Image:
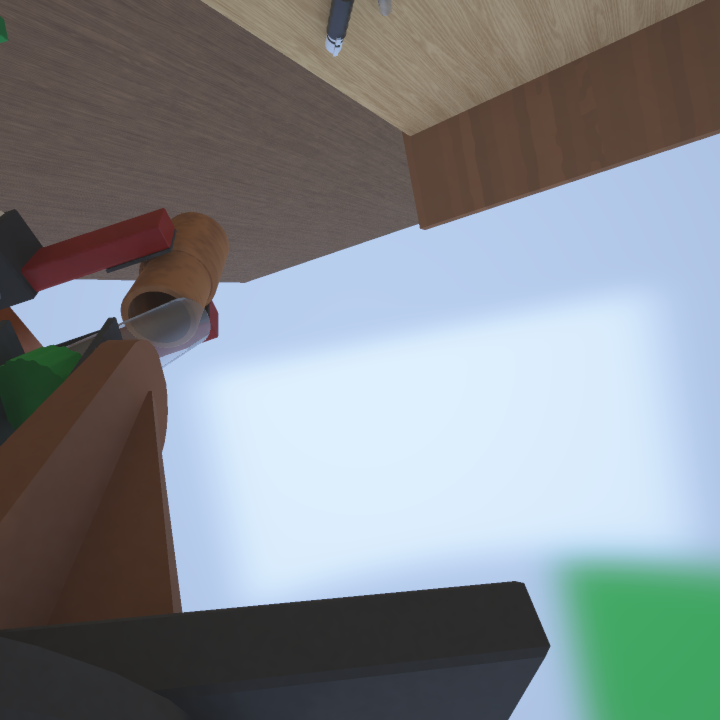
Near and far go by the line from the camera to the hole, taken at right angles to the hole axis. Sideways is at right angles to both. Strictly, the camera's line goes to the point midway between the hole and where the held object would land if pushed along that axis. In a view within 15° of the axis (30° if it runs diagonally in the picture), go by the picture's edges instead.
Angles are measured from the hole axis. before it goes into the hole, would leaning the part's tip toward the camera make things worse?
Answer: no
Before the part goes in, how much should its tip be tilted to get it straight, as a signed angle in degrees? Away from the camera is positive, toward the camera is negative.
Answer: -3°
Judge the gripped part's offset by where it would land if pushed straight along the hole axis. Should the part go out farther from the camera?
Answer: Yes
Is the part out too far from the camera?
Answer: No
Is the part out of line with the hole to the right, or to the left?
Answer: right
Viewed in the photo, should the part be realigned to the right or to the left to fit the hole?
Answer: Left
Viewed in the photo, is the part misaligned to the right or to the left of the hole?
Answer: Right
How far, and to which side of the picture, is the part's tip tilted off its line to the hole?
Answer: 21° to the right
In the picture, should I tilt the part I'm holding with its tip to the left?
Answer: Yes
